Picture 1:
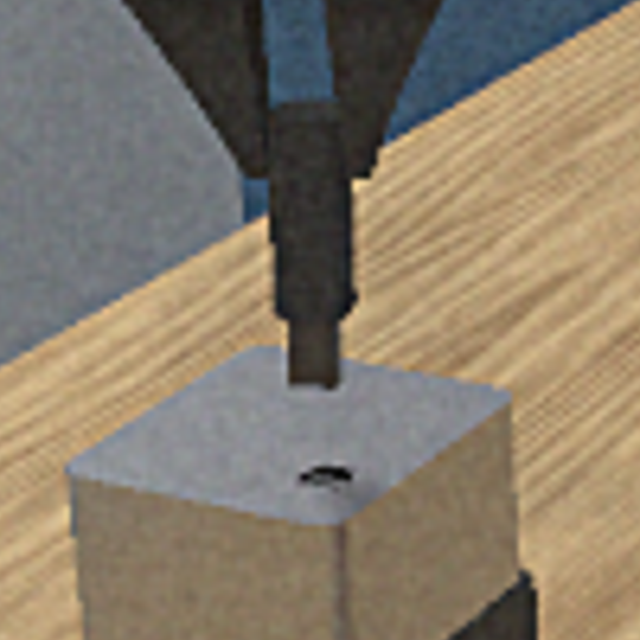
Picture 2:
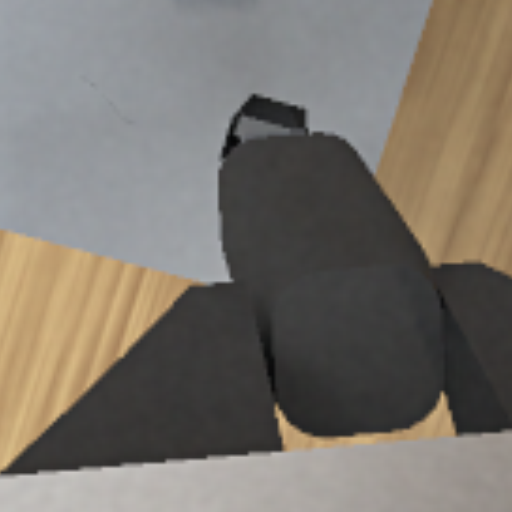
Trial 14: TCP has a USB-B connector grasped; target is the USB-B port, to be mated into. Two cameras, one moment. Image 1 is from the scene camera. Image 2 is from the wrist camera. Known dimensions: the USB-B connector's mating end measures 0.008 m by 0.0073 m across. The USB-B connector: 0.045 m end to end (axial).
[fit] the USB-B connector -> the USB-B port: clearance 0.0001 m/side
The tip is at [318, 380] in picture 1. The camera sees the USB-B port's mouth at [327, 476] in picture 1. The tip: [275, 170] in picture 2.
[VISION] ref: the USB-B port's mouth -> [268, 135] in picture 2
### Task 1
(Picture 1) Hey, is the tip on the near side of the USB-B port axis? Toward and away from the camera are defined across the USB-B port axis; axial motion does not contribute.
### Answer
No

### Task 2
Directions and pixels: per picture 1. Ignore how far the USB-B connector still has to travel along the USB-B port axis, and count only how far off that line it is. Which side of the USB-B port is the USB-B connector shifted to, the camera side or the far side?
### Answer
The far side, 1.5 mm.

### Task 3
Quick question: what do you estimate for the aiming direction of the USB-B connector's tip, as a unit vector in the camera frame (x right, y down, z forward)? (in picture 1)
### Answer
[0.02, 0.92, 0.40]

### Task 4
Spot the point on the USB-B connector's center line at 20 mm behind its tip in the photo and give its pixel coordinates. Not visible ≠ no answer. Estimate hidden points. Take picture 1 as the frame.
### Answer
[313, 263]

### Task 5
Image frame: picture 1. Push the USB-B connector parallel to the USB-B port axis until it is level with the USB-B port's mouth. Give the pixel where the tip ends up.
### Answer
[324, 472]

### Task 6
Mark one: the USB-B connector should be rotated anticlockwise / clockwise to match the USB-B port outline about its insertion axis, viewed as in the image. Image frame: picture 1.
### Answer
clockwise

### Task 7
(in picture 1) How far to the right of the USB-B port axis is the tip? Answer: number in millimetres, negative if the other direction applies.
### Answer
-0.5

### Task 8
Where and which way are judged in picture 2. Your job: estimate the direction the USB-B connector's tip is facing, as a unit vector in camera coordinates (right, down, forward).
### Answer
[-0.09, -0.18, 0.98]

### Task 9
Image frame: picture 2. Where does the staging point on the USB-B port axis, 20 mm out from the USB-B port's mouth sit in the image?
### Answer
[289, 195]

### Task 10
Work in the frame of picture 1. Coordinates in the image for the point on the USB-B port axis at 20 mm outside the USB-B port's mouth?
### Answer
[319, 363]

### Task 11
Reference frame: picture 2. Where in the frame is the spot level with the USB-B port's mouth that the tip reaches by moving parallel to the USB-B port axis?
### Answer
[259, 123]

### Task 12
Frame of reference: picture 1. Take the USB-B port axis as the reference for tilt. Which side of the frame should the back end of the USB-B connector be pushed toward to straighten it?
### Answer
Left

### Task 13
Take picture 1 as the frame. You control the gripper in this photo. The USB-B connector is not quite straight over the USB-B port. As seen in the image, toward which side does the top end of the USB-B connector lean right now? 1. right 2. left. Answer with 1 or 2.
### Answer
1

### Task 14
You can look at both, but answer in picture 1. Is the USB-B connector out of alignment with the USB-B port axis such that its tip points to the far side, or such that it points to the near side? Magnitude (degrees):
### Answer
Near side, 1 deg

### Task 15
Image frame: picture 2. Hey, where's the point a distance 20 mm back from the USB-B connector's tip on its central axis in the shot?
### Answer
[304, 234]

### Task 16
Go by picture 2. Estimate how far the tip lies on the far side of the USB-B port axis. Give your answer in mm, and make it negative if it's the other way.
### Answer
-1.5

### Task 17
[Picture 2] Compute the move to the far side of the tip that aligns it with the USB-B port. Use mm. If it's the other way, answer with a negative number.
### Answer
1.5
